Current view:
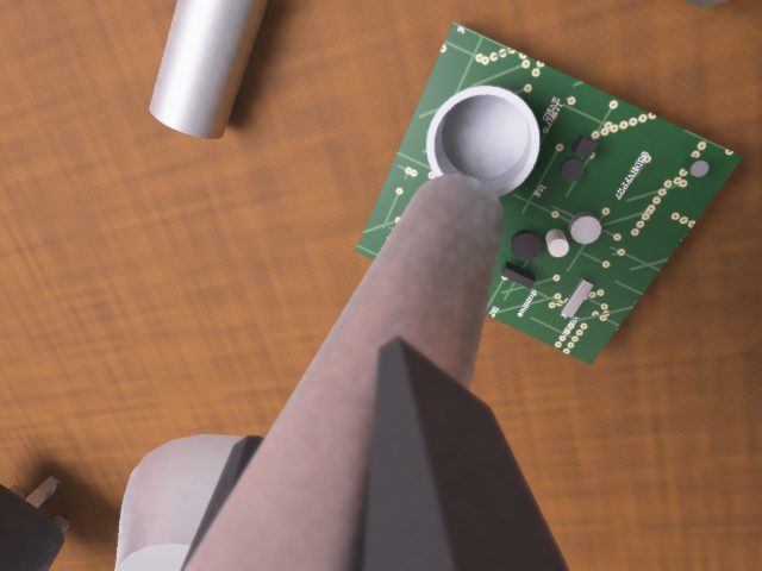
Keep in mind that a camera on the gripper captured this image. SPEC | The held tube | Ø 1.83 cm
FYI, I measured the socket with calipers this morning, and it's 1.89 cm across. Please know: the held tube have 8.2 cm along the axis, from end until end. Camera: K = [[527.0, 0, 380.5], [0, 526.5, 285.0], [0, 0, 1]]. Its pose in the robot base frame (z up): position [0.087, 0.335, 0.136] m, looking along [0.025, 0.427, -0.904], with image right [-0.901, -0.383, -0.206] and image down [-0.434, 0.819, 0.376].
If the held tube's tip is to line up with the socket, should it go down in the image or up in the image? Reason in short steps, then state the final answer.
Tip at [455, 220], socket at [481, 145]
Gap along the axis ≈ 10.1 mm
Pushed straight in, it lands at [459, 207]
Its miss has a component of 62.7 px down in the image
Scale that way ≈ 4.99 px/mm
Offset = 62.7 / 4.99 = 12.6 mm
Final answer: Up

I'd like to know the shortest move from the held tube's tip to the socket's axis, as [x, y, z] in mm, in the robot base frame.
[1.5, -13.0, 0.0]

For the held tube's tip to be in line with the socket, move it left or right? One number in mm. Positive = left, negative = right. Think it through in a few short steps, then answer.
Tip at [455, 220], socket at [481, 145]
Gap along the axis ≈ 10.1 mm
Pushed straight in, it lands at [459, 207]
Its miss has a component of 18.6 px left
Scale that way ≈ 5.03 px/mm
Offset = 18.6 / 5.03 = 3.7 mm
Final answer: -3.7

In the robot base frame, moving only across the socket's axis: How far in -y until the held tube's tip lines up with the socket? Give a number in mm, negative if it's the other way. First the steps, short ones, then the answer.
Move right ≈ 3.7 mm, along [-0.92, -0.39, 0.00]
Move down in the image ≈ -12.6 mm, along [-0.39, 0.92, 0.00]
y: 3.7 × -0.39 + -12.6 × 0.92 = -13.0 mm
Final answer: 13.0

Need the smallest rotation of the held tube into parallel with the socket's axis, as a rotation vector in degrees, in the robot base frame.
[10, 0, 0]

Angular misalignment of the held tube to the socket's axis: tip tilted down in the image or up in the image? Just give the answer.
Up

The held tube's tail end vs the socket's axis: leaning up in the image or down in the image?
Down

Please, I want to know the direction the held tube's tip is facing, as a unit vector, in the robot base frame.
[-0.01, -0.18, -0.98]
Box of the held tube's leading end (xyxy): [408, 173, 504, 262]
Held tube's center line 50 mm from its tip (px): [382, 403]
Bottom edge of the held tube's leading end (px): [453, 262]
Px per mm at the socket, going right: 5.2
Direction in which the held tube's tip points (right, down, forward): [0.28, -0.51, 0.81]
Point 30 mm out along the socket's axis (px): [474, 173]
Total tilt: 10 deg
